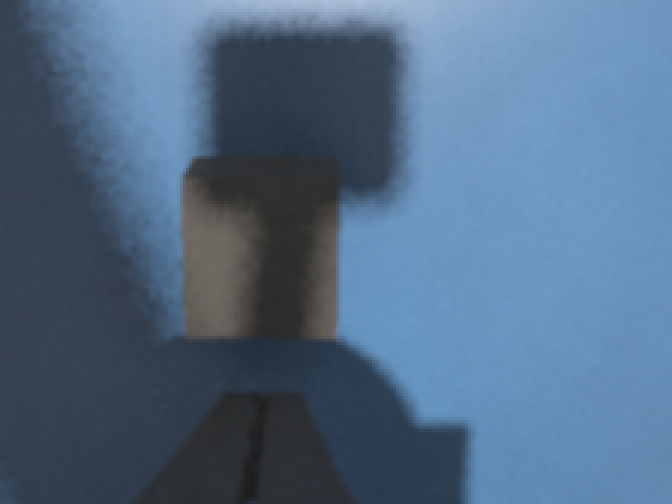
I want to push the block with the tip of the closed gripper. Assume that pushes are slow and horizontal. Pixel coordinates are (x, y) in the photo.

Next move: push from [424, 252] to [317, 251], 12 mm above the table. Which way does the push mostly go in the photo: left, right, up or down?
left

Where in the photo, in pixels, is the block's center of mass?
[263, 244]

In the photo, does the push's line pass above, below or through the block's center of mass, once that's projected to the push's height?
Through it

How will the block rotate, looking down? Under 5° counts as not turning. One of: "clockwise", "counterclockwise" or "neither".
neither
